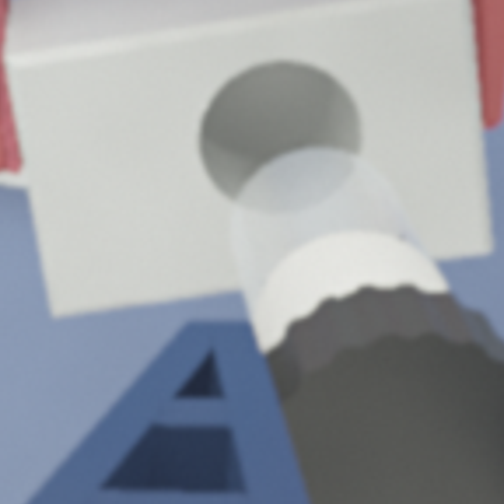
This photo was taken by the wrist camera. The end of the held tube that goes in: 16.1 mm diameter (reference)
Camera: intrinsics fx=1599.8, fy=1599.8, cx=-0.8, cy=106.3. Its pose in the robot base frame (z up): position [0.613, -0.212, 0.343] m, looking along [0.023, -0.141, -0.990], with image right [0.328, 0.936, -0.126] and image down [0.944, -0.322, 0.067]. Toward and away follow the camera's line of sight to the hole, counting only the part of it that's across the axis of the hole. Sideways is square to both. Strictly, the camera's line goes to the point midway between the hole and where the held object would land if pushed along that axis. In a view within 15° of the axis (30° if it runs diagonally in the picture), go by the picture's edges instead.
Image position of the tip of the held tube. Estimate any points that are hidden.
(314, 224)

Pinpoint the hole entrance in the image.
(280, 138)

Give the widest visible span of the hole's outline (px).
166 px

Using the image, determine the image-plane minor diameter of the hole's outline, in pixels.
153 px

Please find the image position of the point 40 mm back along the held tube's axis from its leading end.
(399, 441)

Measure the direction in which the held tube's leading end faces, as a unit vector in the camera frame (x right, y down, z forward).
[0.03, -0.32, 0.95]

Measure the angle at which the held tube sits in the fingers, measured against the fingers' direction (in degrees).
0°

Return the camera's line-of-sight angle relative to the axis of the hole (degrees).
21°

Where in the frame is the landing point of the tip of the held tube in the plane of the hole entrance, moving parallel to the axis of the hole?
(280, 138)

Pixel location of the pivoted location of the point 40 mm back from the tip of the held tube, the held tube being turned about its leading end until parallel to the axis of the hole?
(399, 441)

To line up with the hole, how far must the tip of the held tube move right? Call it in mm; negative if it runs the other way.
0.0

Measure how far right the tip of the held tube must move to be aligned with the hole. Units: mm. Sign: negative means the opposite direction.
0.0

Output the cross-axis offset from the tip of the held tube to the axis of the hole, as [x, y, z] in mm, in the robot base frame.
[0.0, 0.0, 0.0]

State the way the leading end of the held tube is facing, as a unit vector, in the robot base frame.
[-0.27, 0.00, -0.96]

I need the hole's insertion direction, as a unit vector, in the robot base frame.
[-0.27, 0.00, -0.96]
